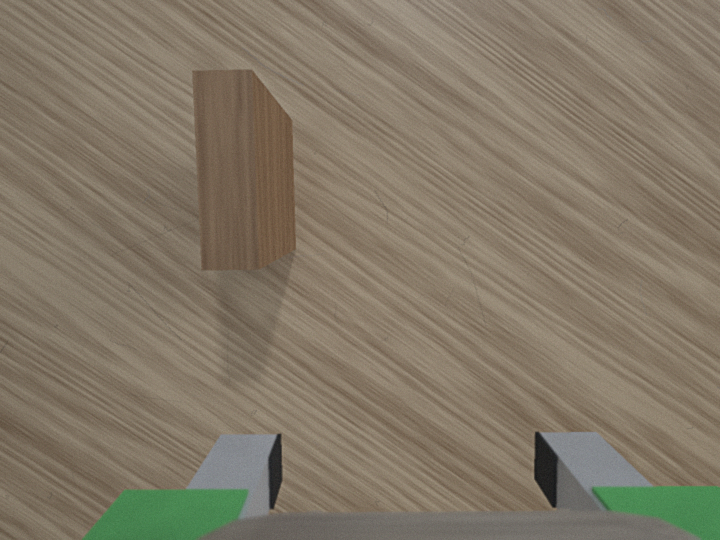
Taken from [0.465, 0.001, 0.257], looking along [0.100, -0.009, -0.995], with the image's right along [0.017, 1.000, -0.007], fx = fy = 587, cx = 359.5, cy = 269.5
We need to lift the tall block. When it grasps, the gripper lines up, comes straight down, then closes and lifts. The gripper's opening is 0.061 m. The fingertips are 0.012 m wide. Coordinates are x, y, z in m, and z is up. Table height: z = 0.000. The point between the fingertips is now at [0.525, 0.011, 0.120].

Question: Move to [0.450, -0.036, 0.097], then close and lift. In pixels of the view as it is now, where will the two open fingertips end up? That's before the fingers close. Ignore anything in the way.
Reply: [110, 156] and [336, 154]

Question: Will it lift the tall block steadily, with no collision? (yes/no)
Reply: no

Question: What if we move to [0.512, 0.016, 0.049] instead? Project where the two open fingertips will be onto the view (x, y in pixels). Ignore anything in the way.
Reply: [323, 339] and [493, 338]

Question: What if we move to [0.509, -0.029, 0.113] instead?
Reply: [126, 388] and [368, 386]

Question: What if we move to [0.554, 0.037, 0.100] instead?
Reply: [389, 525] and [607, 524]

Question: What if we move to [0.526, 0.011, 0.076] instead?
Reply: [300, 402] and [493, 400]

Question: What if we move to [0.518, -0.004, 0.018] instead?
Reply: [279, 339] and [426, 337]
